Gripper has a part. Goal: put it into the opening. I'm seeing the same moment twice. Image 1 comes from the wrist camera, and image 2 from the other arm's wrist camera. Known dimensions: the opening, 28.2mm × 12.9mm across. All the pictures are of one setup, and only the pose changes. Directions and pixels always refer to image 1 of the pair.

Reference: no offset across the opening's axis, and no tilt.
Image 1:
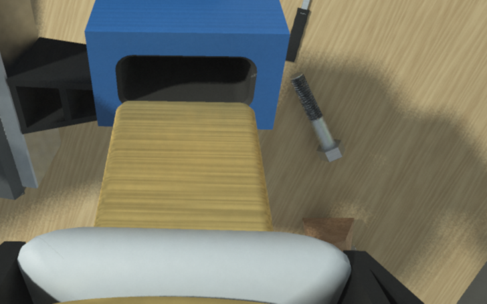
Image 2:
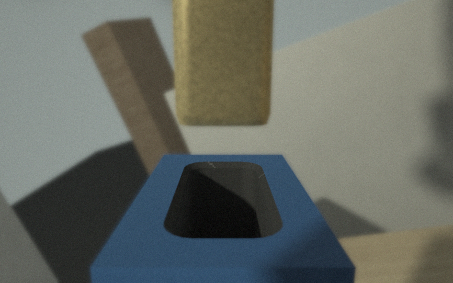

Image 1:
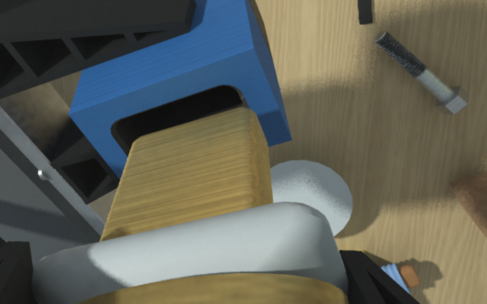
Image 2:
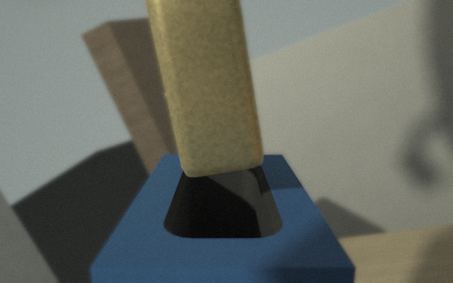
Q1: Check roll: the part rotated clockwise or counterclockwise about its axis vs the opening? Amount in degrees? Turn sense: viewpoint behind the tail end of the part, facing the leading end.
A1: Clockwise, 1°
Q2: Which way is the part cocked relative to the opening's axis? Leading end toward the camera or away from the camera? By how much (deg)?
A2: Away, 9°
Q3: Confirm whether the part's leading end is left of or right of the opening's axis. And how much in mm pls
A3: Right, 3.6 mm
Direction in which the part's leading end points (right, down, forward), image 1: [0.12, -0.51, 0.85]
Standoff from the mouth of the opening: 5.9 mm

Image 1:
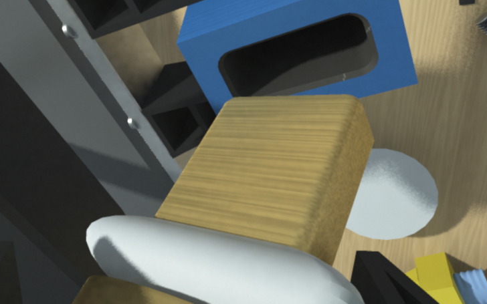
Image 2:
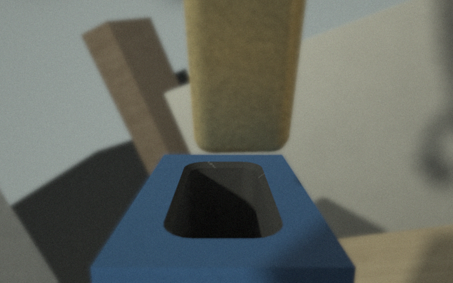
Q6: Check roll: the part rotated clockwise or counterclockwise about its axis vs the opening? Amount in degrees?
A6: Counterclockwise, 1°
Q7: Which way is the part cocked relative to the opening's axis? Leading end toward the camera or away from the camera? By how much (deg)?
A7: Toward, 5°
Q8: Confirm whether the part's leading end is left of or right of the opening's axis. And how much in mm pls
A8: Left, 0.5 mm
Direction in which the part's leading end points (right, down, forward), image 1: [0.49, -0.67, 0.56]
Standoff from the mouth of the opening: 14.1 mm

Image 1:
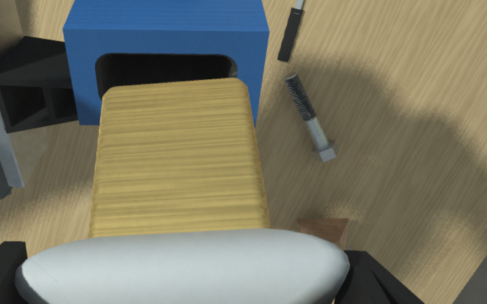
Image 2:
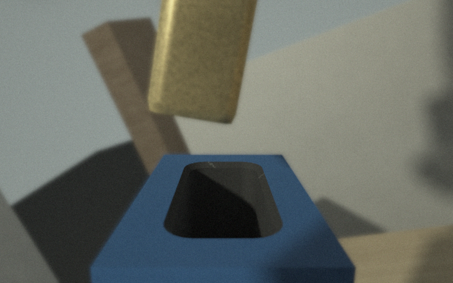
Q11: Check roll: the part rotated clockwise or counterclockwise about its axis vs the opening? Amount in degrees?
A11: Counterclockwise, 5°
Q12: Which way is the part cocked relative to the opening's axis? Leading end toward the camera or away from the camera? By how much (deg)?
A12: Toward, 10°
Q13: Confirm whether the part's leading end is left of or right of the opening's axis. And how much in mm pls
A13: Right, 2.2 mm
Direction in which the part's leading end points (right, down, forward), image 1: [-0.02, -0.76, 0.65]
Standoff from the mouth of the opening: 12.5 mm
